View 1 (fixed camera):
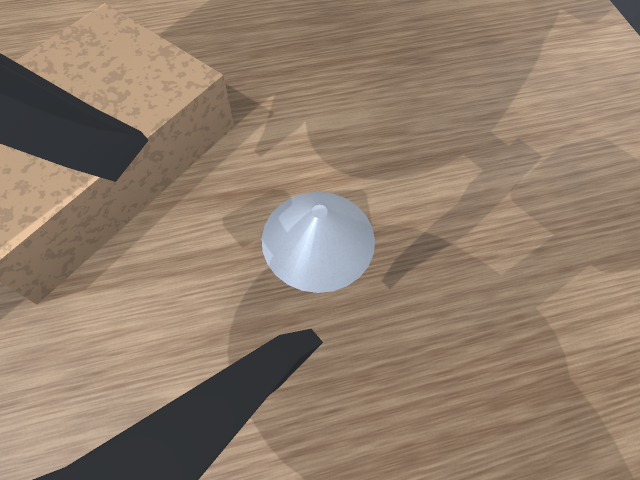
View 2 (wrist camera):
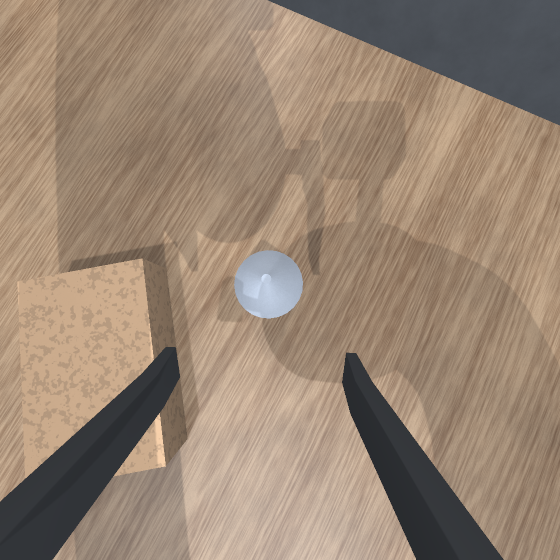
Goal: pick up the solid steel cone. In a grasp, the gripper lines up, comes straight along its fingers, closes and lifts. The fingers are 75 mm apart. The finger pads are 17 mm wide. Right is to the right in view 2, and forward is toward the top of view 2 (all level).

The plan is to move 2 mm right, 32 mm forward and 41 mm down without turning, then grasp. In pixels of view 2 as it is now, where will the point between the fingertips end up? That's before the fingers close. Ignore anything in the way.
(270, 300)

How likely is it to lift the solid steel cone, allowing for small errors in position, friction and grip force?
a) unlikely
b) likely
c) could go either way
a

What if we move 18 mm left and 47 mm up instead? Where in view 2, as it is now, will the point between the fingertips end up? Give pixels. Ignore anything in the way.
(180, 394)

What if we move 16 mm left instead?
(225, 365)

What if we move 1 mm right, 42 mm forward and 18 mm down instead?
(266, 278)

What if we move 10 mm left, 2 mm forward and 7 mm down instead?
(241, 359)

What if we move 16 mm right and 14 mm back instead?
(296, 398)

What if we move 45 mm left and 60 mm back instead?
(151, 513)

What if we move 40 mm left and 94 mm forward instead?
(184, 172)

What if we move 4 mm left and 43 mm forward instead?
(253, 272)
